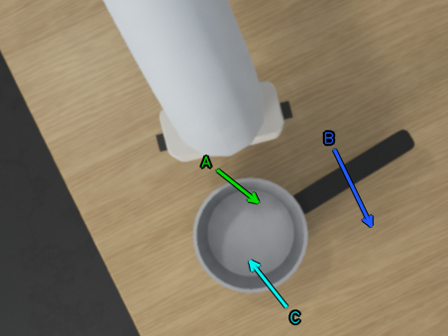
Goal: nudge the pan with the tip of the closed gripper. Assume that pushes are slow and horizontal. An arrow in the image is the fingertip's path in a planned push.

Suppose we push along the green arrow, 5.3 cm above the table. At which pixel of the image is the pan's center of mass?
(258, 228)

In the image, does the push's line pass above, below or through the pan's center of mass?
Above it

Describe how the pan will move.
It slides, and turns clockwise by about 15° (seen from above).
